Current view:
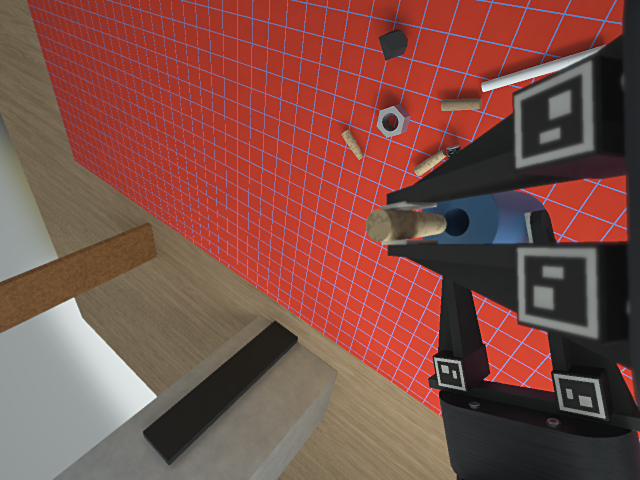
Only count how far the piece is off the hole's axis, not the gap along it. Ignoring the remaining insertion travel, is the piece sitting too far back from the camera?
Yes.
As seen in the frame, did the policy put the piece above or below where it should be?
Below
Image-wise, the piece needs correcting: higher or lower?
Higher
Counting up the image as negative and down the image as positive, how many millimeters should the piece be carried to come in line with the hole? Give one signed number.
-1 mm
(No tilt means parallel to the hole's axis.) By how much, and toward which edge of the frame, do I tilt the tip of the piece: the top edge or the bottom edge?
2° toward the bottom edge
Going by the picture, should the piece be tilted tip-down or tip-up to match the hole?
tip-down
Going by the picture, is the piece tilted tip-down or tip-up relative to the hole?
tip-up
